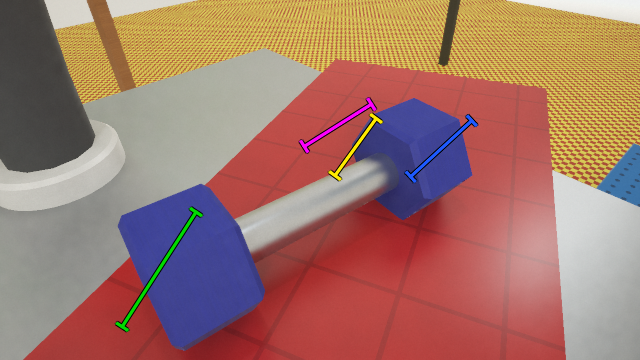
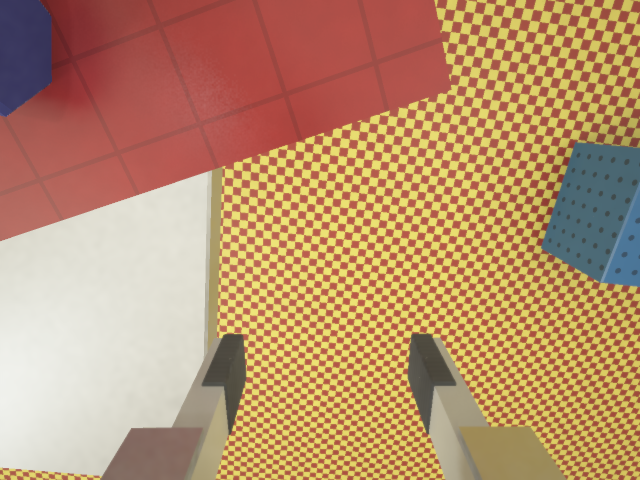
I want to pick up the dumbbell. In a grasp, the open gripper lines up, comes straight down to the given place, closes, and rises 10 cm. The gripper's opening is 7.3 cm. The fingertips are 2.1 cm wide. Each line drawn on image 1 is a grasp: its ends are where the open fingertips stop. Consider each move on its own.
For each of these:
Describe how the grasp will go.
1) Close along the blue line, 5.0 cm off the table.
It slips out of the fingers as they lift.
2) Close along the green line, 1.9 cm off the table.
It slips out of the fingers as they lift.
